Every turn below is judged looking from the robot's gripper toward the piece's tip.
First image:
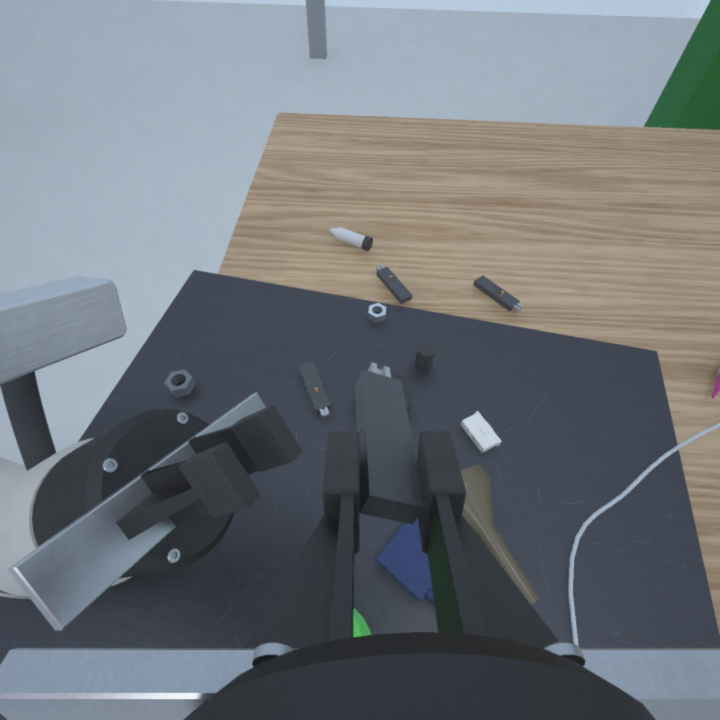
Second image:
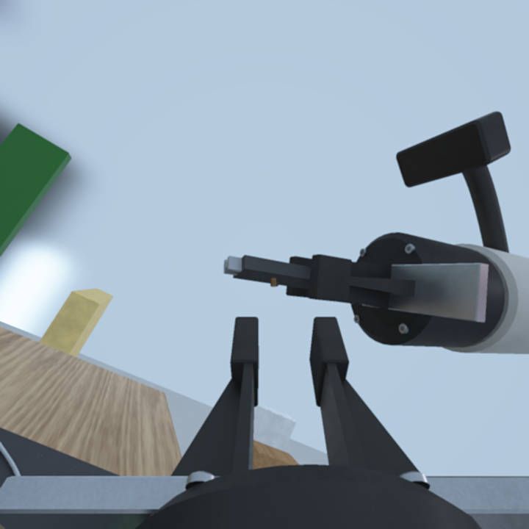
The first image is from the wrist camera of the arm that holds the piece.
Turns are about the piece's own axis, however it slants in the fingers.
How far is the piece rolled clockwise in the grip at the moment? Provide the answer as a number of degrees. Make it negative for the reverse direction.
20
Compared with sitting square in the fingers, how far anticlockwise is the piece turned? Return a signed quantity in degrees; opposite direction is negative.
-20
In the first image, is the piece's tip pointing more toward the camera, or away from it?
Away
